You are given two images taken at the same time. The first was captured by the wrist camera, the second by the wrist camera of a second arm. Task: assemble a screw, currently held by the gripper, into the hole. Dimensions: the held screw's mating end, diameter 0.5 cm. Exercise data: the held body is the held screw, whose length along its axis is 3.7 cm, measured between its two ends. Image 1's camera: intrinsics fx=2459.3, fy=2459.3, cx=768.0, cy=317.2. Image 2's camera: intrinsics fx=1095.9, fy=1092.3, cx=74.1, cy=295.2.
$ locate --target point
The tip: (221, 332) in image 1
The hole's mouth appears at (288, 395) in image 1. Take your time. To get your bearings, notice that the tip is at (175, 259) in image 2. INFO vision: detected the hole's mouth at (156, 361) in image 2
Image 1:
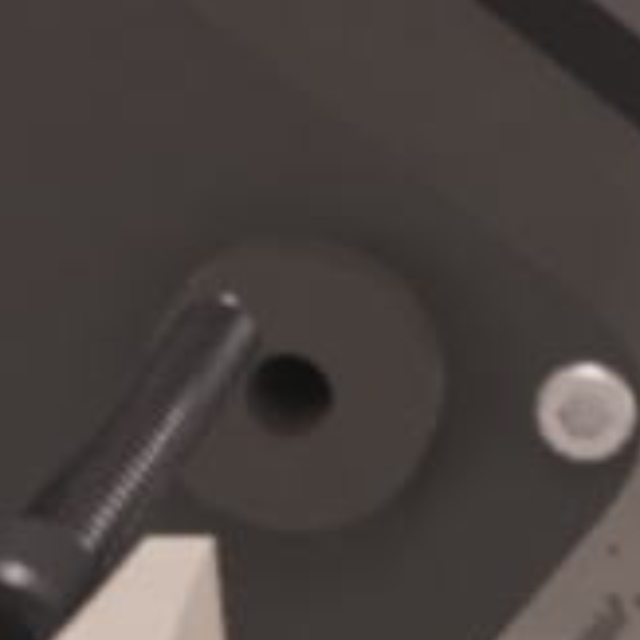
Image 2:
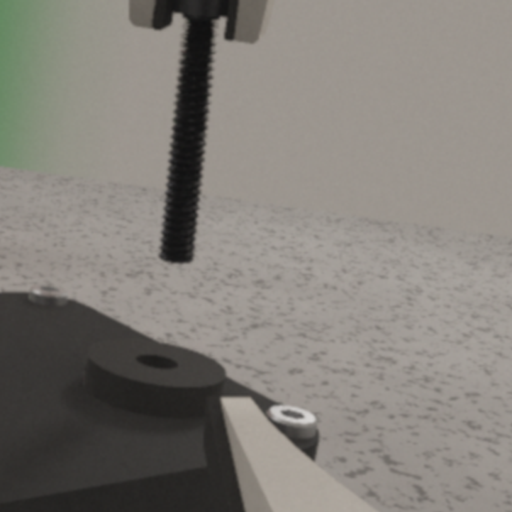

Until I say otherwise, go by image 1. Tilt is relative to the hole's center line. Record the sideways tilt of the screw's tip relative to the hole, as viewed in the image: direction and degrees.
Right, 3°

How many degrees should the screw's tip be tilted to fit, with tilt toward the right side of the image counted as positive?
-3°

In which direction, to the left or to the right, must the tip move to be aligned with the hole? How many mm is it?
Right, 1.0 mm

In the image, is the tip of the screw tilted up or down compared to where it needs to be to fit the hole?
up

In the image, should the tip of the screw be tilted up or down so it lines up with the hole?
down

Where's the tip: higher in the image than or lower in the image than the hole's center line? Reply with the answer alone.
Higher

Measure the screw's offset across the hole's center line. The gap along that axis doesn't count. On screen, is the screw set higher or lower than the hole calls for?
higher
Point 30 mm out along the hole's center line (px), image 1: (174, 592)
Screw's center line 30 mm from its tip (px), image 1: (45, 574)
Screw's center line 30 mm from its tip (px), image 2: (199, 31)
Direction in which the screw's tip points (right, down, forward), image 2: [-0.07, 0.95, 0.30]
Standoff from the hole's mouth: 12.1 mm
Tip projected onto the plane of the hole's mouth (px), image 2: (161, 344)
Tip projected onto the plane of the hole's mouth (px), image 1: (264, 271)
